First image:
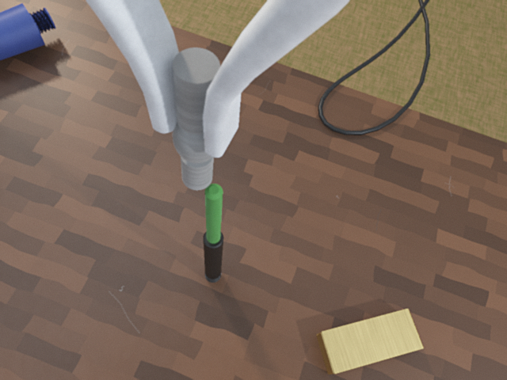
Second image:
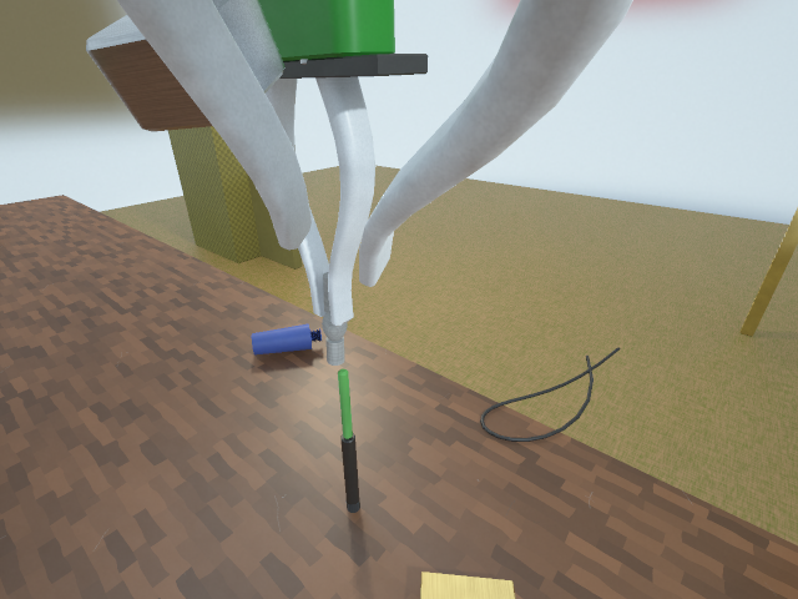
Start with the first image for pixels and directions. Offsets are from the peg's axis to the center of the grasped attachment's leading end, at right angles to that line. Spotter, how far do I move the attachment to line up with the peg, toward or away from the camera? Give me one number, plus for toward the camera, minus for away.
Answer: +3.6 mm
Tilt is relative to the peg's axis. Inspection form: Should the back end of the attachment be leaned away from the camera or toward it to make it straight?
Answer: The back end should be leaned 2.9° toward the camera.
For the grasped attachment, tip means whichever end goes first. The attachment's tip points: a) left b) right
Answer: a
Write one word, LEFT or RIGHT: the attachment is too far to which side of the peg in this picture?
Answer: LEFT
